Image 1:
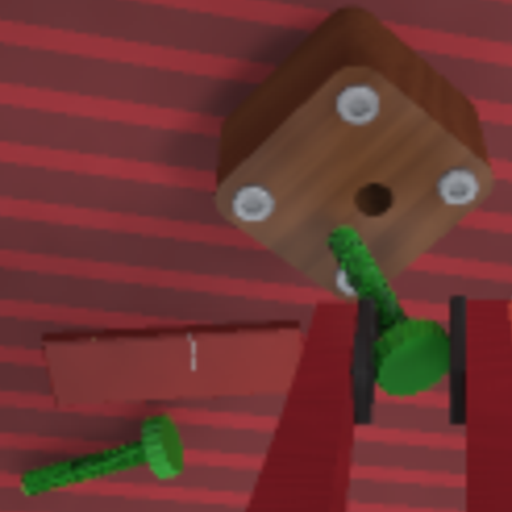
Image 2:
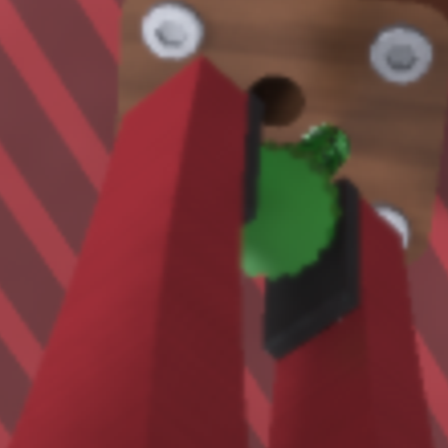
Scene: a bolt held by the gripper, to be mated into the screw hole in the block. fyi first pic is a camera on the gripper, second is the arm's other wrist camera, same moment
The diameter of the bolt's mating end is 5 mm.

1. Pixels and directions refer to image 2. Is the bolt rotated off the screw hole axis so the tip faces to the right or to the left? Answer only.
right
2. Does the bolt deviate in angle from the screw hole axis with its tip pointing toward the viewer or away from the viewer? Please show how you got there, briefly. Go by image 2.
Tip at (327, 146)
20 mm back along its center line: (289, 189)
If it were straight, that would be at (315, 251)
The difference has a component of 51.6 px toward the viewer
At about 9.05 px/mm, that's 51.6 / 9.05 = 5.7 mm
Its rear end leans asin(5.7 / 20) = 17° that way, so its tip points away from the viewer
=> away
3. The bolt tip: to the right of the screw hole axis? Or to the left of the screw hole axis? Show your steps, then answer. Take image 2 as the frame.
Tip at (327, 146), screw hole at (275, 101)
Gap along the axis ≈ 5.6 mm
Pushed straight in, it lands at (330, 120)
Its miss has a component of 57.4 px to the right
Scale that way ≈ 9.47 px/mm
Offset = 57.4 / 9.47 = 6.1 mm
=> right
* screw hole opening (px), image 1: (374, 200)
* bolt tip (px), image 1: (341, 237)
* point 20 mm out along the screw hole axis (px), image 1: (381, 274)
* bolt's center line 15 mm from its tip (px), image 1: (377, 299)
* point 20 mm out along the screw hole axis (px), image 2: (258, 199)
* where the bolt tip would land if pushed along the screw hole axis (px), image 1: (340, 217)
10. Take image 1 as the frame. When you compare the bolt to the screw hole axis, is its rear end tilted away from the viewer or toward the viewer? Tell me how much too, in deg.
7° away
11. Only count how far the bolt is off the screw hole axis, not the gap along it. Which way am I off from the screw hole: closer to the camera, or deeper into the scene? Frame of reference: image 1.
Deeper into the scene.
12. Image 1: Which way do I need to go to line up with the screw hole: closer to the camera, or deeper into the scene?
Closer to the camera.
